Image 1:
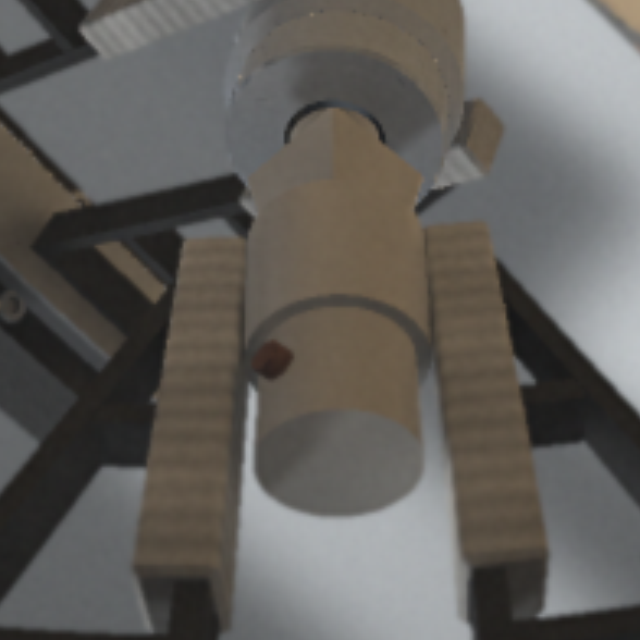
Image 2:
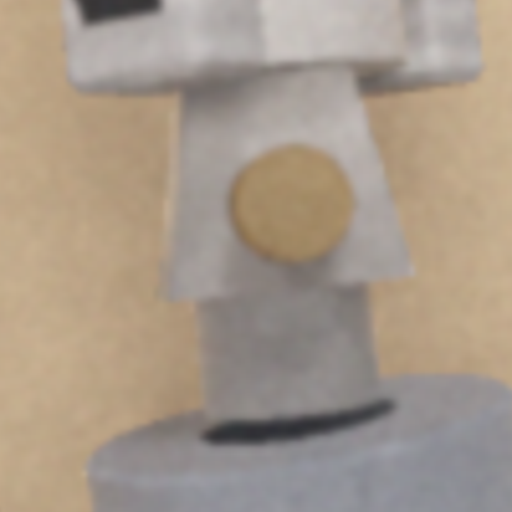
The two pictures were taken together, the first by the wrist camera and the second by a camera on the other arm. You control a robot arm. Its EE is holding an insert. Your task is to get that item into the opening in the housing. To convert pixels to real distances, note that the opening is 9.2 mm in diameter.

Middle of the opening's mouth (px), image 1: (334, 143)
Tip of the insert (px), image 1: (334, 144)
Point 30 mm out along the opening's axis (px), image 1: (289, 375)
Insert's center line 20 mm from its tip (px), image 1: (336, 288)
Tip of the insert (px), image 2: (293, 409)
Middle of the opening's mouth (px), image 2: (298, 421)
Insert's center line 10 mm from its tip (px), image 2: (271, 194)
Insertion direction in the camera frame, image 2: [0.17, 0.98, -0.12]
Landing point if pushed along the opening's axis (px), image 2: (295, 421)
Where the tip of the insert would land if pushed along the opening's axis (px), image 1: (335, 141)

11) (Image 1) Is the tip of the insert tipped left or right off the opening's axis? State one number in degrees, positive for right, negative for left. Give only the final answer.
-6

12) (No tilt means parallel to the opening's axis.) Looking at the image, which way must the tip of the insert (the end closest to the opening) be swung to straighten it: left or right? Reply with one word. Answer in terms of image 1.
right

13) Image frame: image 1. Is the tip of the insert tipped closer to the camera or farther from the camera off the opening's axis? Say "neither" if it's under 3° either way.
neither

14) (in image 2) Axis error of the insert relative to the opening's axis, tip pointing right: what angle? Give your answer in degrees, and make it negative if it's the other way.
-4

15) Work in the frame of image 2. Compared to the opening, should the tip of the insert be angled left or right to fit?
Right.
